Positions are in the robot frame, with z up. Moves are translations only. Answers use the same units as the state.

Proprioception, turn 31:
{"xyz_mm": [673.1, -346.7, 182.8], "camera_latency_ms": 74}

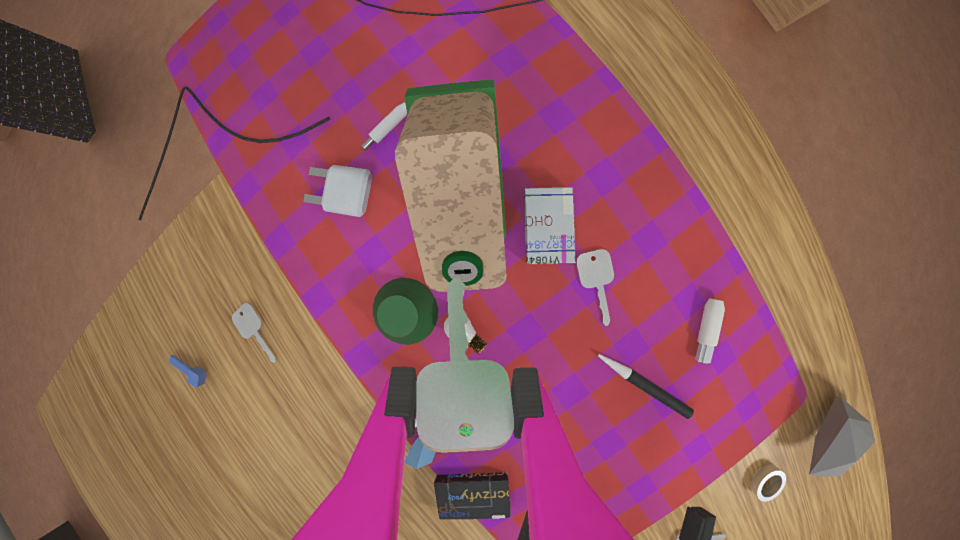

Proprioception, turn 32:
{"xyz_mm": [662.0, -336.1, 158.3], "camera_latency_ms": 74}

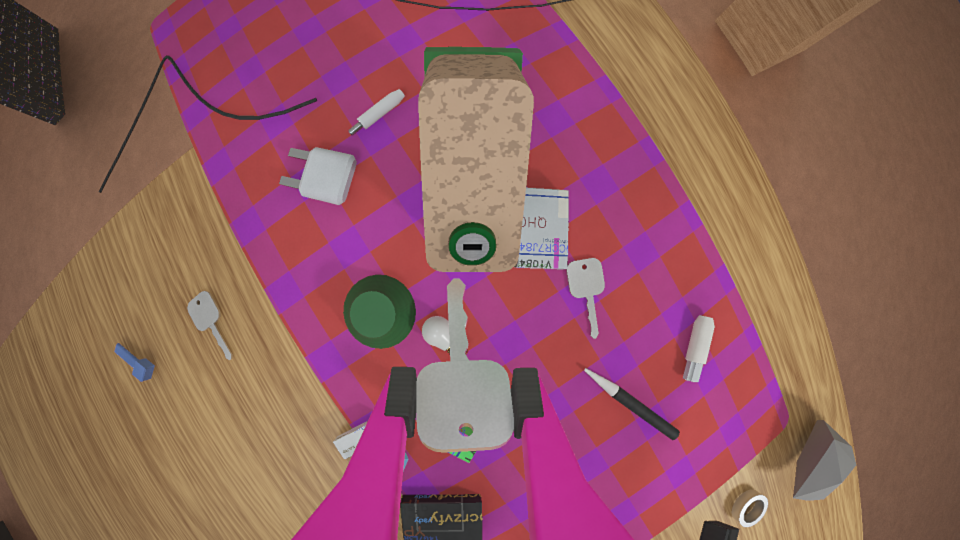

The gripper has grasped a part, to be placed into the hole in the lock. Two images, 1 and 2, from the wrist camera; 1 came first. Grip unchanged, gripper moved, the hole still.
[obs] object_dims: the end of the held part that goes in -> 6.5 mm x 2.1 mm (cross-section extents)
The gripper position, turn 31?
[673.1, -346.7, 182.8]

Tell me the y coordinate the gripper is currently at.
-336.1
